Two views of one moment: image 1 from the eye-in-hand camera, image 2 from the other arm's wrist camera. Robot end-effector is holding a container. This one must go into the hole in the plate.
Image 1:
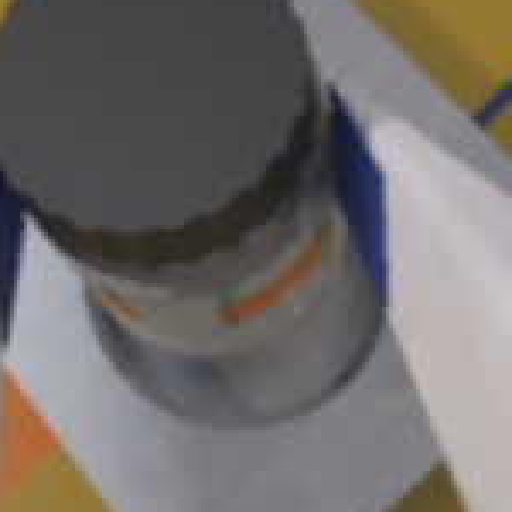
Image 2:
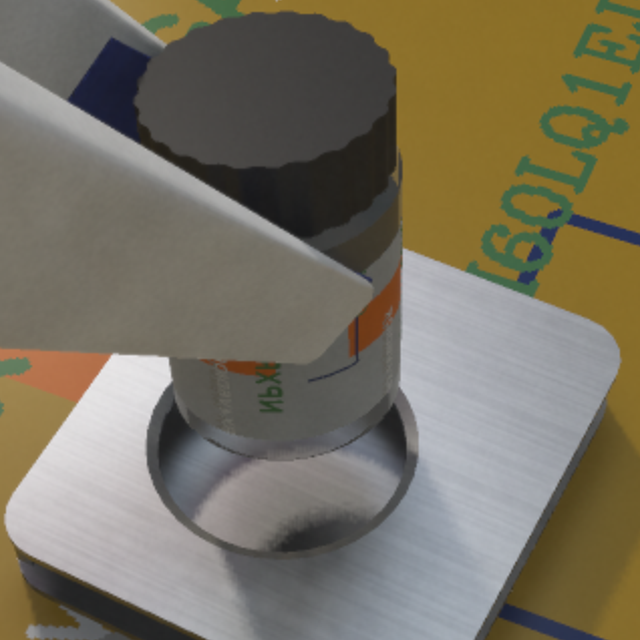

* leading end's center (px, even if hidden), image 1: (217, 234)
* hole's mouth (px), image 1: (236, 269)
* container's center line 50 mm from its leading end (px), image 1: (150, 92)
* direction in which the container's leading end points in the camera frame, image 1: [0.17, 0.45, 0.87]
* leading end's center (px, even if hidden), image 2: (286, 385)
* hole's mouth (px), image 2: (281, 441)
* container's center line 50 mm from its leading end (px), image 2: (267, 121)
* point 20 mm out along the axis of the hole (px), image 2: (280, 369)
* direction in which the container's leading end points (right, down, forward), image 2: [0.09, 0.56, 0.82]
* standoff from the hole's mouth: 11 mm
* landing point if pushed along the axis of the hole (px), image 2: (287, 423)
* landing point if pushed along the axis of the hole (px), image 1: (216, 255)
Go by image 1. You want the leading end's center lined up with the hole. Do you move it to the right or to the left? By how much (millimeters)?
right, 3 mm
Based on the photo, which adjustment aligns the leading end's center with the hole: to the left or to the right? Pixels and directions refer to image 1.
right
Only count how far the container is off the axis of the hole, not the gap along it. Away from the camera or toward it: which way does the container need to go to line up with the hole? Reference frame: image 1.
toward
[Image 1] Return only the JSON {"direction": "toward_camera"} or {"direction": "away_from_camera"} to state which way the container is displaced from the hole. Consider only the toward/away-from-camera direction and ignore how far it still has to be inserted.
{"direction": "away_from_camera"}
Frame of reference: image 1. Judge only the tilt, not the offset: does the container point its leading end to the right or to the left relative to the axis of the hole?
right
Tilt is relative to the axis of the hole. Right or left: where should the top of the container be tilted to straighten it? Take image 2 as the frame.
right
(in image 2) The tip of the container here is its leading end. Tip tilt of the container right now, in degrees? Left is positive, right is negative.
-3°
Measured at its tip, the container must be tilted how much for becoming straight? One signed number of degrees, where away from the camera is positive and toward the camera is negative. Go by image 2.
+9°
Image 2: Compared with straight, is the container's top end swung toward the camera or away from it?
The top end is swung away from the camera.
